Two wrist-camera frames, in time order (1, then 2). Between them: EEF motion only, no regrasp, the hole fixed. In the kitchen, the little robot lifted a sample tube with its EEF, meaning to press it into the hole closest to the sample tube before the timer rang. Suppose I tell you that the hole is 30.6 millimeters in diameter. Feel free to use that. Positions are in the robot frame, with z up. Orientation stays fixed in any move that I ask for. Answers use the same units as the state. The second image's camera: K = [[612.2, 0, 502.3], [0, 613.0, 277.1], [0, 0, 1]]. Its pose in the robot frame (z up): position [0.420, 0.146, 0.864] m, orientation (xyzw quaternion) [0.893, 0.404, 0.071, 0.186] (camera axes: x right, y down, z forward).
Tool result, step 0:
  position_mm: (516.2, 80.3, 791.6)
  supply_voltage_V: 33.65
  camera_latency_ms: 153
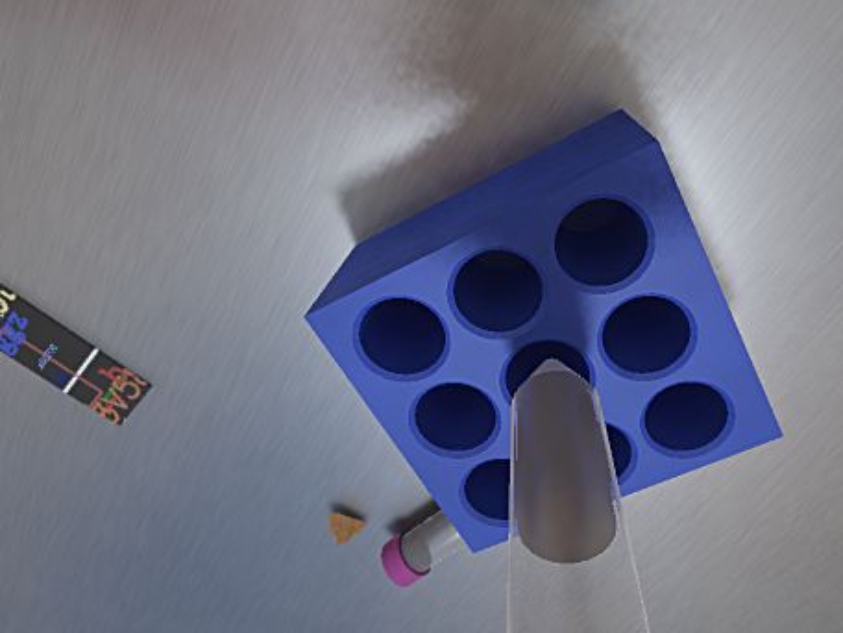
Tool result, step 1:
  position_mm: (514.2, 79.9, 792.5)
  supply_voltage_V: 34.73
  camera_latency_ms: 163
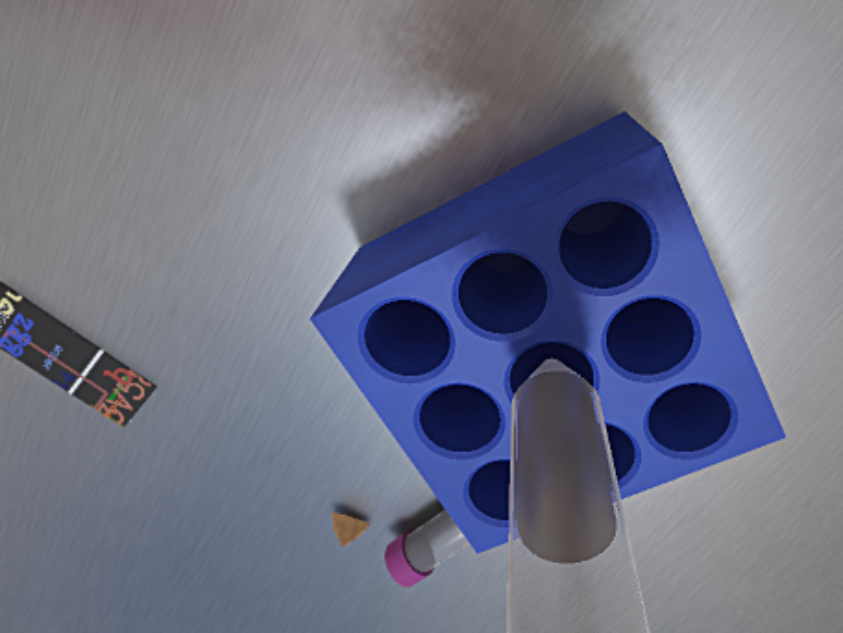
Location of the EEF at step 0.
(516.2, 80.3, 791.6)
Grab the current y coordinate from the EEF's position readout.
79.9 mm
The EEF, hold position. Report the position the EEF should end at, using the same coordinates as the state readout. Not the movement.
(514.2, 79.9, 792.5)
